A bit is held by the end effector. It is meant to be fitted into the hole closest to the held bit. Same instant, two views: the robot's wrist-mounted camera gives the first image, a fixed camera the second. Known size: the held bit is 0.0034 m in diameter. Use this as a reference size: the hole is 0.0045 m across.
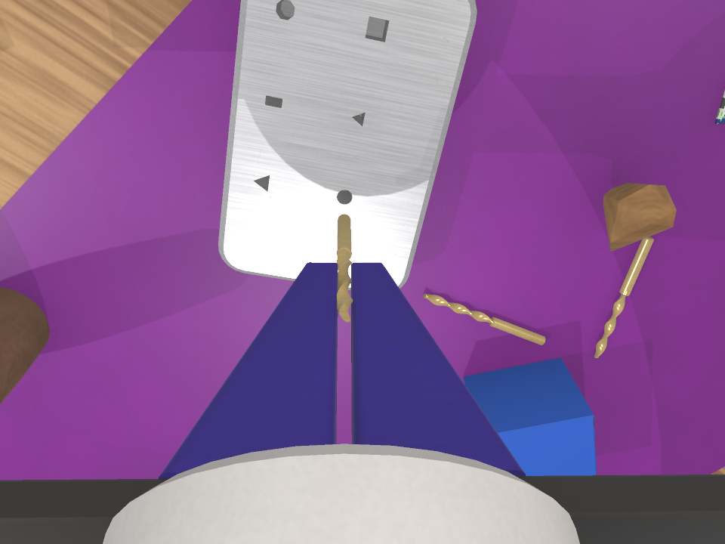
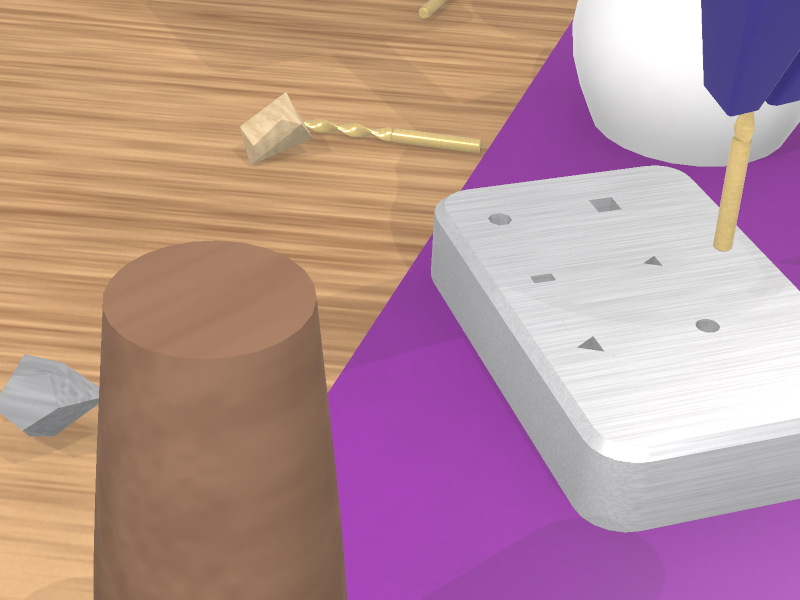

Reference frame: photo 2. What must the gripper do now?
It's lined up and straight, so slide it straight in.
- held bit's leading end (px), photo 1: (344, 219)
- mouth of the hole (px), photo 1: (344, 197)
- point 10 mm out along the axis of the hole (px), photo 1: (344, 209)
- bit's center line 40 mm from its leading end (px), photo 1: (344, 292)
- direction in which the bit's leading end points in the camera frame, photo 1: [-0.03, -0.45, 0.89]
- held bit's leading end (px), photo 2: (722, 247)
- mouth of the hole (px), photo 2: (707, 325)
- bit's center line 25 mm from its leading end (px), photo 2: (745, 122)
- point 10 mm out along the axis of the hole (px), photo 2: (715, 280)
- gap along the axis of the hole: 17.2 mm
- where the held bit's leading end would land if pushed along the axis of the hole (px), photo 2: (707, 326)
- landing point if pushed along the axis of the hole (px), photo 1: (344, 197)
